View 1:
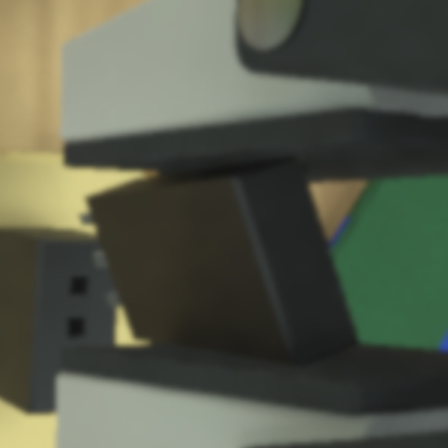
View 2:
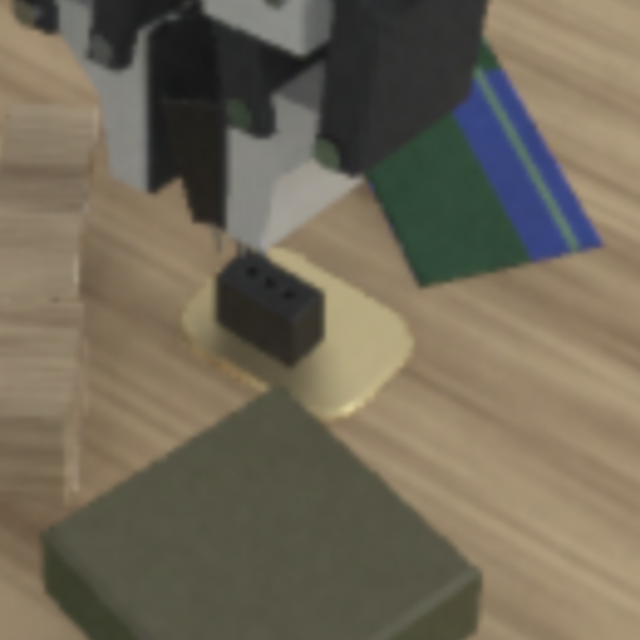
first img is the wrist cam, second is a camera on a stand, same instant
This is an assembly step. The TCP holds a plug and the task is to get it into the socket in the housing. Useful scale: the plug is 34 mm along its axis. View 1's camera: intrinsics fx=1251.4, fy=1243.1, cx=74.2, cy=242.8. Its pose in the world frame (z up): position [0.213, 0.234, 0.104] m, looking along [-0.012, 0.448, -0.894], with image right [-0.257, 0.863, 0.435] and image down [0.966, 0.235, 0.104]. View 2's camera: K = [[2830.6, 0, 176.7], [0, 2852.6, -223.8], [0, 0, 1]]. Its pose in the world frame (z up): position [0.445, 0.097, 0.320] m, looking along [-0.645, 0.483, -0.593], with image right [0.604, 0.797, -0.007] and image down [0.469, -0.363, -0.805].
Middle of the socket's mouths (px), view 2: (269, 281)
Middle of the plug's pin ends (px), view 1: (99, 258)
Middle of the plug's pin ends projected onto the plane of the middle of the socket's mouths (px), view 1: (92, 256)
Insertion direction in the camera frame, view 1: [-0.44, -0.10, 0.89]
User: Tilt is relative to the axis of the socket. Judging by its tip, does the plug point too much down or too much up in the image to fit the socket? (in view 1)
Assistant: down
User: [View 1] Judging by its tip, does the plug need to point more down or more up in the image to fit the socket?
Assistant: up
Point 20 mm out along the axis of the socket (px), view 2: (271, 183)
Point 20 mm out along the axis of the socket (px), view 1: (206, 375)
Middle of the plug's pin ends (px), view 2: (242, 252)
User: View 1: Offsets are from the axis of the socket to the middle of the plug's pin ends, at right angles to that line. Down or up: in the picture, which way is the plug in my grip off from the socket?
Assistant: up
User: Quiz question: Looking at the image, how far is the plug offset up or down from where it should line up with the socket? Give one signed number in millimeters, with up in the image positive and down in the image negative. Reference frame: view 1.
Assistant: +6.0 mm
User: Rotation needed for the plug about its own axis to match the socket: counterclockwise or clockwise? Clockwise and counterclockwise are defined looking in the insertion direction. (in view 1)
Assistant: Clockwise
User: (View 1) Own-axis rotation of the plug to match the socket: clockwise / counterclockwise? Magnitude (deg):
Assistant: 20.7° clockwise
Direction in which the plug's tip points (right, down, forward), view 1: [-0.31, 0.01, 0.95]
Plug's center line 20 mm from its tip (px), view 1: (199, 259)
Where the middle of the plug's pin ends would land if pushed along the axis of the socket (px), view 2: (242, 259)
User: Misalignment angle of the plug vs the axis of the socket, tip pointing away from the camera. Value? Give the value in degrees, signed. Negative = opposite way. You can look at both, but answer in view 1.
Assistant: +9.4
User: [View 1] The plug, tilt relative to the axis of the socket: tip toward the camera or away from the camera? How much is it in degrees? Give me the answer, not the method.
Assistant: 9.4° away
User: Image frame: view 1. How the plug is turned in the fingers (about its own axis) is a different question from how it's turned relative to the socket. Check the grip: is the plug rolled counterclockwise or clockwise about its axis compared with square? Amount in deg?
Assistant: 20.7° counterclockwise
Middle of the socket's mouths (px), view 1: (77, 327)
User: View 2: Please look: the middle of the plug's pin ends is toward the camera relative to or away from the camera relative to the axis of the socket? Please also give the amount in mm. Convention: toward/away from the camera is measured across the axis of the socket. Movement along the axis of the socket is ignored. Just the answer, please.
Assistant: 4.4 mm away
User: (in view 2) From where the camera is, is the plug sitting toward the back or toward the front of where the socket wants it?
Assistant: back
